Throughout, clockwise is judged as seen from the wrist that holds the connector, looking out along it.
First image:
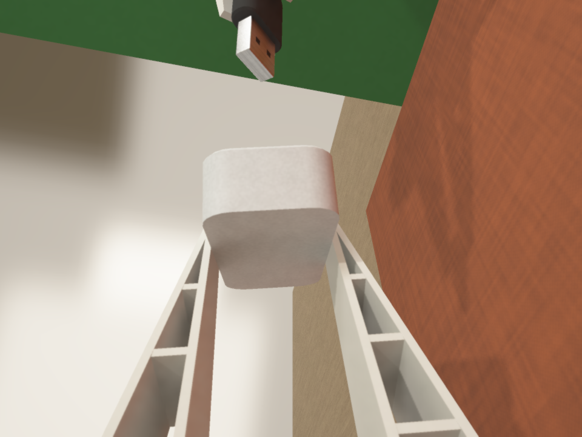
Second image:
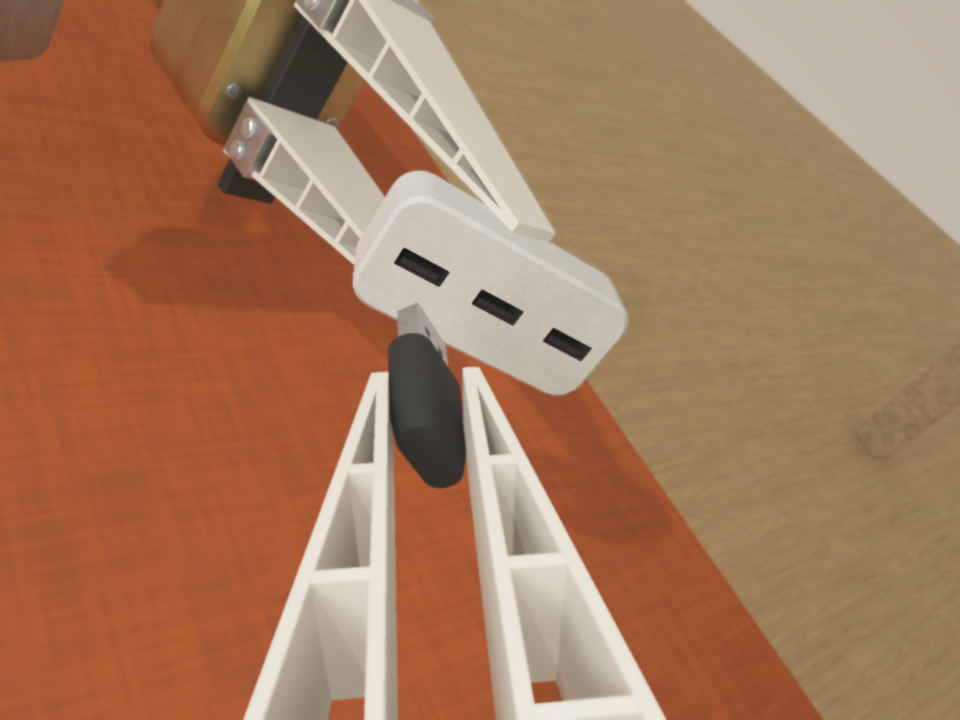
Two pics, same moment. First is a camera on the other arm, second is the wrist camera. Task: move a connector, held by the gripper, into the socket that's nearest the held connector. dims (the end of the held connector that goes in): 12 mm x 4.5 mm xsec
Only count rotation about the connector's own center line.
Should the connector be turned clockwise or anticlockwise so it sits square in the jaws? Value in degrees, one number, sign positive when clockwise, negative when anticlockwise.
25
